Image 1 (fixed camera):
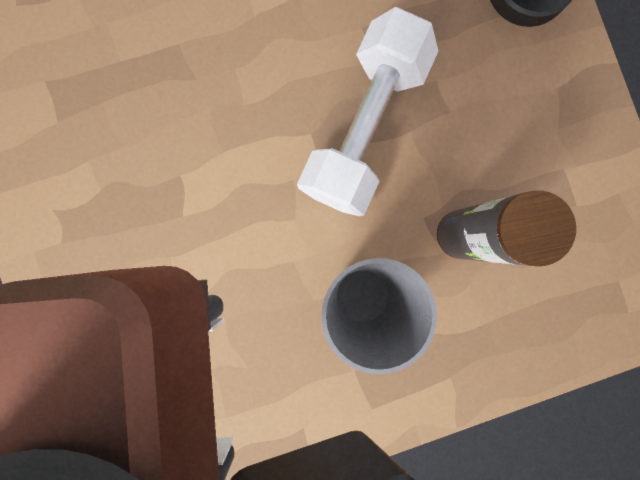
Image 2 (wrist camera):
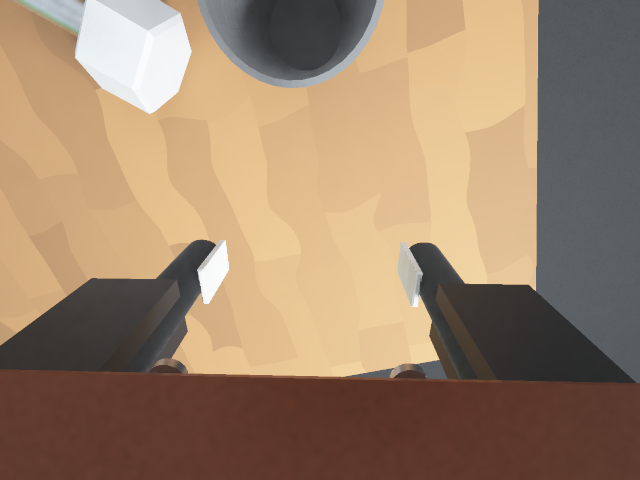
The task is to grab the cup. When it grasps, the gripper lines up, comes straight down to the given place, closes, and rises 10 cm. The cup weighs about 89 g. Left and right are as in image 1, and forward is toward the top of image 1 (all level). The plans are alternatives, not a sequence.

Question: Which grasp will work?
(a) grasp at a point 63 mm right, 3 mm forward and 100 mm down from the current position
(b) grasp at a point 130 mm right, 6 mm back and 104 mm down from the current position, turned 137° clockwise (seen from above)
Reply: (b)
